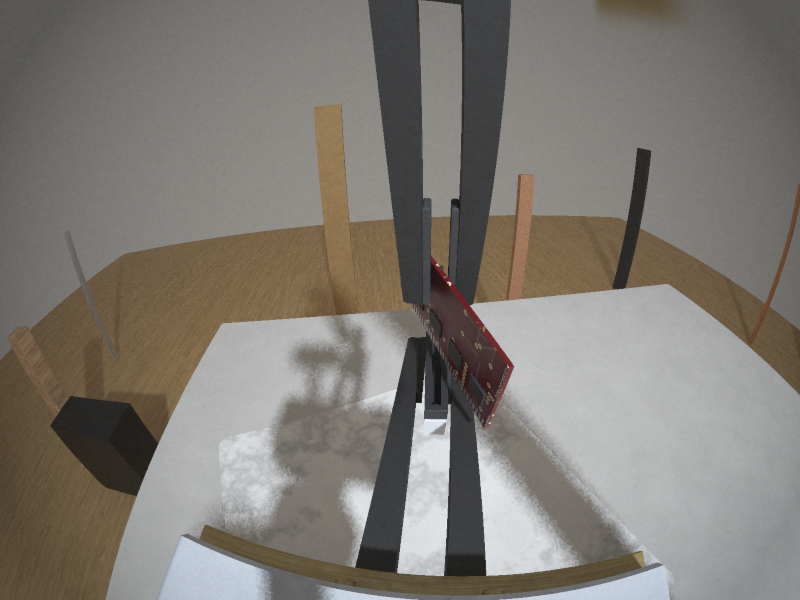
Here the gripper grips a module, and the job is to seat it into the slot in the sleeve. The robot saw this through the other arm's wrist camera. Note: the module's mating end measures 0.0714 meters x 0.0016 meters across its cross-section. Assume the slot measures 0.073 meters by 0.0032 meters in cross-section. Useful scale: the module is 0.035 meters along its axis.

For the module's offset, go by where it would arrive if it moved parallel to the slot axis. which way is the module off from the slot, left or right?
right
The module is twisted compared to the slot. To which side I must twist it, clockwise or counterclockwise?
Clockwise
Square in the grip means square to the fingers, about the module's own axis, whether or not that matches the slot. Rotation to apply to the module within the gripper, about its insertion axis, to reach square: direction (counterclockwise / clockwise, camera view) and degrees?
clockwise, 28°
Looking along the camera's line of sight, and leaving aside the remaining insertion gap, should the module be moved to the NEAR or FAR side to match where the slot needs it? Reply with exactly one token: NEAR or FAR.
FAR
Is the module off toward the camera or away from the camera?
toward the camera
